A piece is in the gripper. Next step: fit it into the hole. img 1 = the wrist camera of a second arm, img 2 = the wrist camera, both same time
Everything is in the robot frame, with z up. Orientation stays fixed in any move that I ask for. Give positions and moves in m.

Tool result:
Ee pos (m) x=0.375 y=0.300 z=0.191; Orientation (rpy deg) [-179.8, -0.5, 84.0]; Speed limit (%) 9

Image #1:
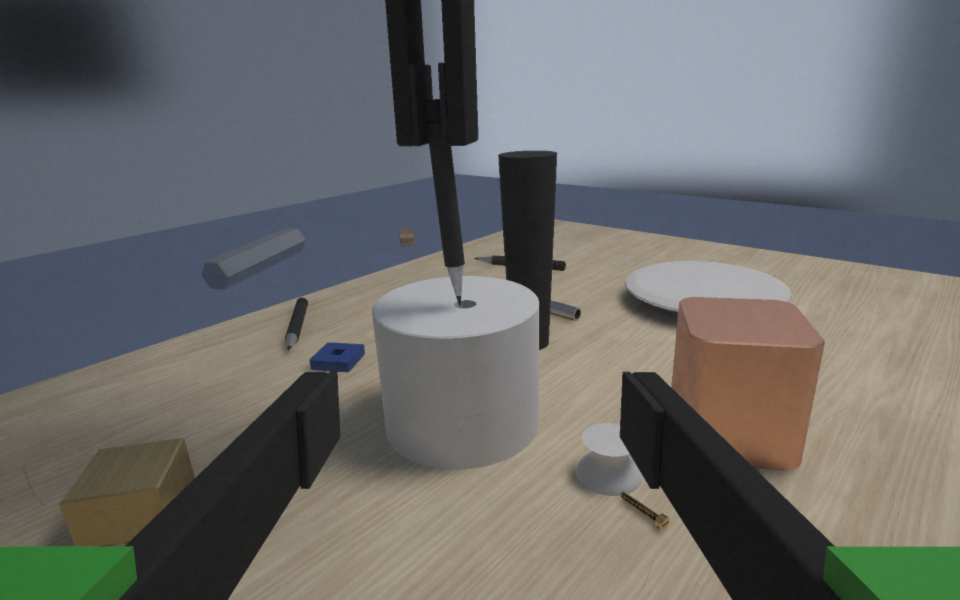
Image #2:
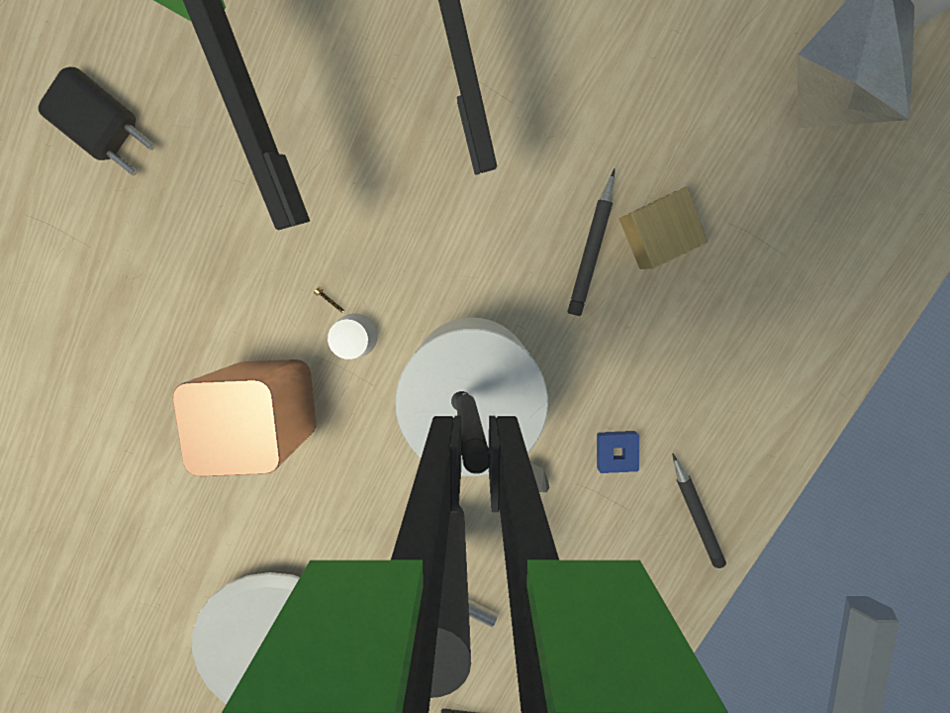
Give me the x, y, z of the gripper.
x=0.375 y=0.300 z=0.191
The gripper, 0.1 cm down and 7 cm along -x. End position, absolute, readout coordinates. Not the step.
x=0.305 y=0.300 z=0.190
